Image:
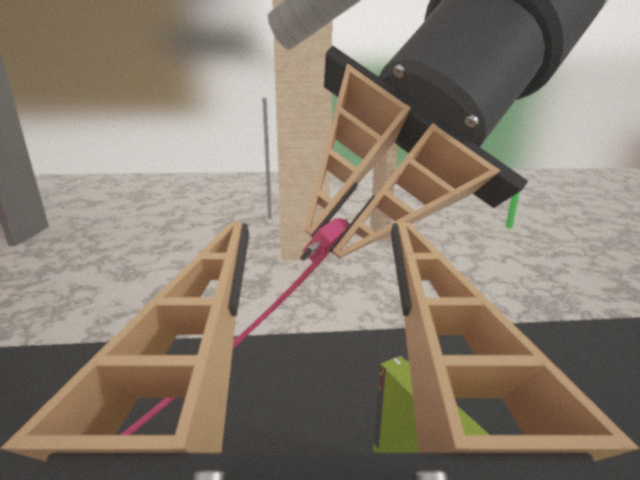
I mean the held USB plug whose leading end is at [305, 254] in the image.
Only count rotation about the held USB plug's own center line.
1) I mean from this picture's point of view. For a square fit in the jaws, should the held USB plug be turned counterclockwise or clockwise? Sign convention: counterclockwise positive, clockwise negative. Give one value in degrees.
5.8
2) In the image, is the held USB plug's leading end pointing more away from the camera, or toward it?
Toward
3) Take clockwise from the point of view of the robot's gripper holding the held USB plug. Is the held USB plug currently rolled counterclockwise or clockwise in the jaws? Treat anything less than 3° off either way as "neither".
Counterclockwise
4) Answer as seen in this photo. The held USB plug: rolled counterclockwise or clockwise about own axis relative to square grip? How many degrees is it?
Clockwise, 5.8°
